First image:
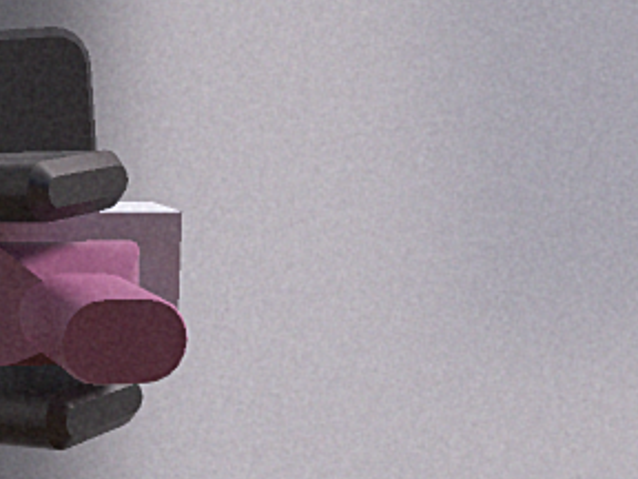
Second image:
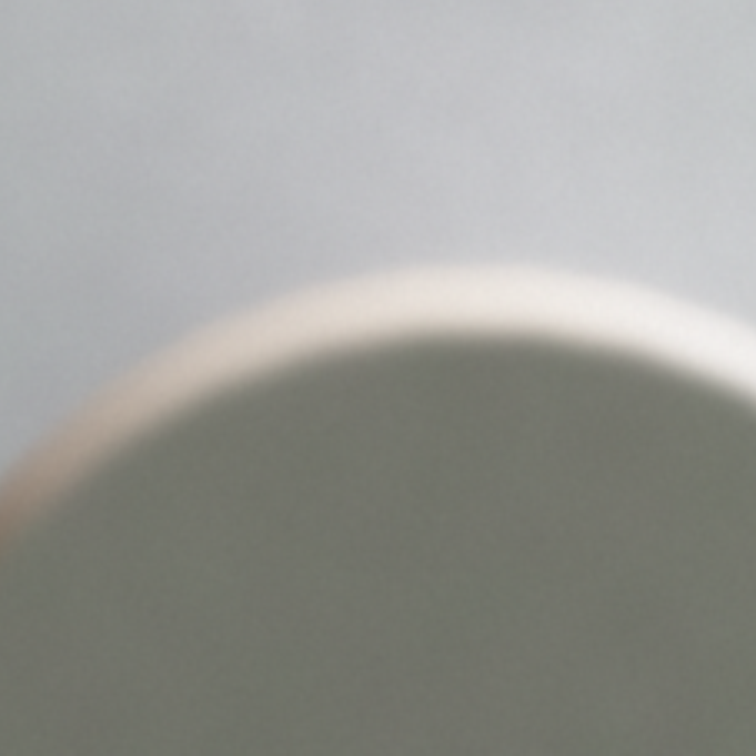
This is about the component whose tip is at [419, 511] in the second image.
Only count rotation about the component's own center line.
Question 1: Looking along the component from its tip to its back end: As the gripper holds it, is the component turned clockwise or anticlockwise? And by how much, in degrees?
5.5° clockwise
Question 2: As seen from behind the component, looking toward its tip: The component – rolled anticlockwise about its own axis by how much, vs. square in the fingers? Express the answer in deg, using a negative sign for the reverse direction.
5.5
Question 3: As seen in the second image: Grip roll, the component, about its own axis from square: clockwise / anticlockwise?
Anticlockwise
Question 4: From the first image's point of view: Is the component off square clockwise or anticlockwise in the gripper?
Clockwise
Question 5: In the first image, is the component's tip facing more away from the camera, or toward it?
Toward
